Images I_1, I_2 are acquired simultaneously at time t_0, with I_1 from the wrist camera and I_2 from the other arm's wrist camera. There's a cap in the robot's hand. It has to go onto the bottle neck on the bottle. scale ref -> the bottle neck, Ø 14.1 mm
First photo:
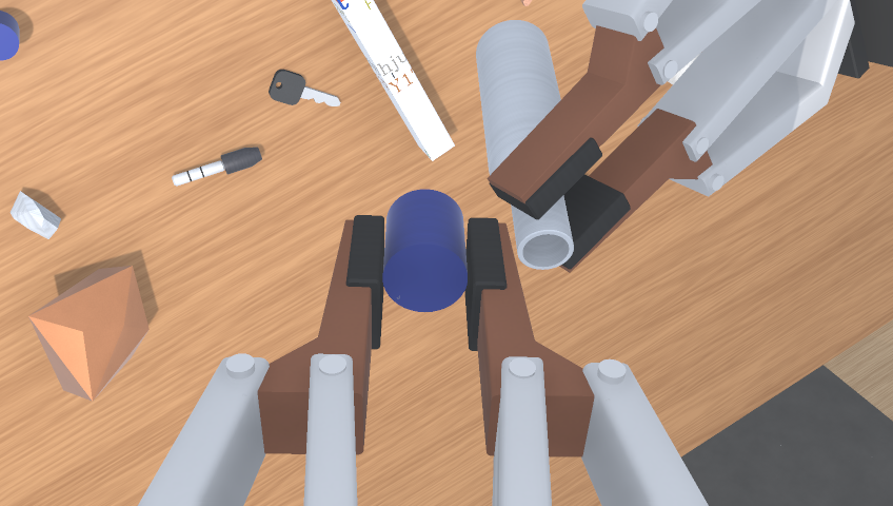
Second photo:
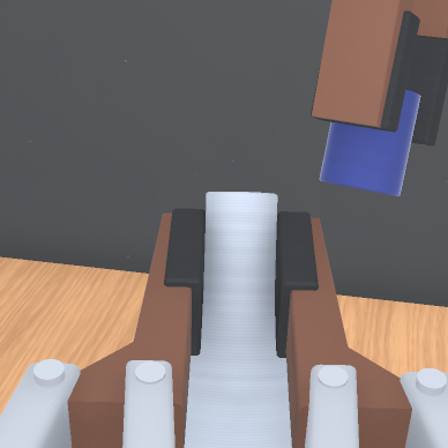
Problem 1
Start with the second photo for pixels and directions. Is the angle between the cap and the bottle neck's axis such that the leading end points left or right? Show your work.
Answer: Leading end at [359, 188]
10 mm back along its center line: [368, 143]
If it were straight, that would be at [360, 143]
The difference has a component of 7.7 px right
At about 4.57 px/mm, that's 7.7 / 4.57 = 1.7 mm
Its rear end leans asin(1.7 / 10) = 10° that way, so its leading end points left
=> Left
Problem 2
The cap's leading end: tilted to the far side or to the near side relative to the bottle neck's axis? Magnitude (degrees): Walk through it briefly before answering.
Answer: Leading end at [359, 188]
10 mm back along its center line: [368, 143]
If it were straight, that would be at [360, 143]
The difference has a component of 0.3 px to the near side
At about 0.55 px/mm, that's 0.3 / 0.55 = 0.5 mm
Its rear end leans asin(0.5 / 10) = 3° that way, so its leading end points to the far side
=> 3° to the far side
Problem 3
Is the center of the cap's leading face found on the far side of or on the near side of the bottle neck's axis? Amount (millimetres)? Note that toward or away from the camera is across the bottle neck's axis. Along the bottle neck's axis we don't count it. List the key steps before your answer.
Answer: The second photo: leading end at [359, 188], bottle neck at [242, 193]
The first photo: leading end at [425, 221], bottle neck at [545, 250]
Let g be the gap along the axis, d the offset away from the second photo's camera, and s the offset to the right in the second photo
s ≈ 24.3 mm
In the second photo it looks 1.8 mm out along the axis: 1.0 g - 0.04 d = 1.8
In the first photo it looks -26.5 mm across the axis (right is positive): -0.98 d - 0.21 s = -26.5
Solving: g = 2.7 mm, d = 21.8 mm
=> 21.8 mm to the far side
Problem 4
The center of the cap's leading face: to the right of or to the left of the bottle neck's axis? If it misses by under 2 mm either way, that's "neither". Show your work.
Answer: Leading end at [359, 188], bottle neck at [242, 193]
Gap along the axis ≈ 2.7 mm
Pushed straight on, it lands at [358, 200]
Its miss has a component of 116.6 px right
Scale that way ≈ 4.79 px/mm
Offset = 116.6 / 4.79 = 24.3 mm
=> Right
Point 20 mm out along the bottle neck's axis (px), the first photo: [556, 312]
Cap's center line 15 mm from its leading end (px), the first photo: [425, 259]
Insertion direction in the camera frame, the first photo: [-0.04, -0.71, 0.71]
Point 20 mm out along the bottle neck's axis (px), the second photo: [245, 92]
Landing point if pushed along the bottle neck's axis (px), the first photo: [424, 213]
